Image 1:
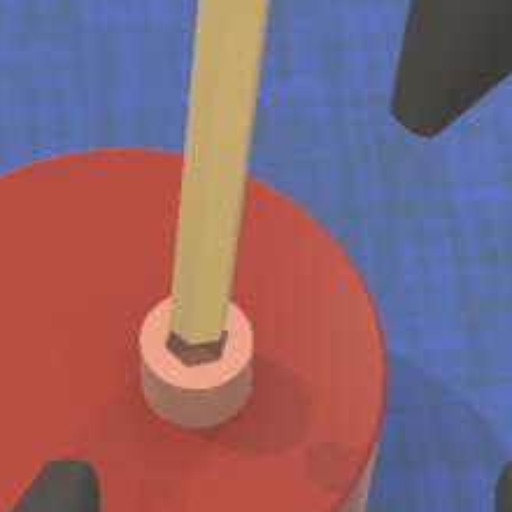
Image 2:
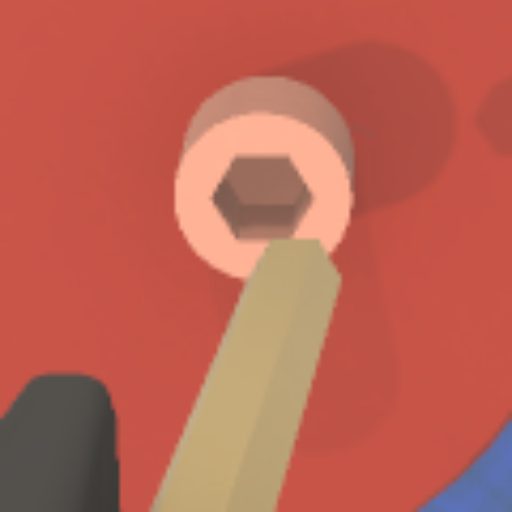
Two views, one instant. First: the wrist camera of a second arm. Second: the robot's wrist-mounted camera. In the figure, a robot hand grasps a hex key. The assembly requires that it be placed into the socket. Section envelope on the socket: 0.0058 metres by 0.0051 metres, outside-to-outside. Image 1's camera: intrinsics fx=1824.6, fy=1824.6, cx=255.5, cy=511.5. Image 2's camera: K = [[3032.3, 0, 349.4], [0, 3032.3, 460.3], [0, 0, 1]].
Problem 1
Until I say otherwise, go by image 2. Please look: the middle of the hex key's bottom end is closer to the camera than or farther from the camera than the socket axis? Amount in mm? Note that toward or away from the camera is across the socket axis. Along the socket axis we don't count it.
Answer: farther, 1.6 mm
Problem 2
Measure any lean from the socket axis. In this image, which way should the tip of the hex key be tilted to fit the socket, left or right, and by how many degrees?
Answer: Left, 3 degrees
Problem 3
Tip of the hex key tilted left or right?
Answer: Right
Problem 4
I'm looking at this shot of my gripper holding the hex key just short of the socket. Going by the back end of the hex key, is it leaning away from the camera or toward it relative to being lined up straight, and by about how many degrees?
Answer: Toward the camera, 7°
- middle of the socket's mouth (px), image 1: (196, 339)
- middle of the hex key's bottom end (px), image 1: (197, 324)
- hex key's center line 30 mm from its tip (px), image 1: (228, 55)
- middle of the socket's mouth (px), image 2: (262, 198)
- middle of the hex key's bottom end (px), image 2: (295, 276)
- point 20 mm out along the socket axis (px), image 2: (243, 330)
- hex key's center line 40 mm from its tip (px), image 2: (218, 494)
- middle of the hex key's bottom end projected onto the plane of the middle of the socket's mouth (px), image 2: (300, 231)
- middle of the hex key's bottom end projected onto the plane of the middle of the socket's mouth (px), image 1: (197, 368)
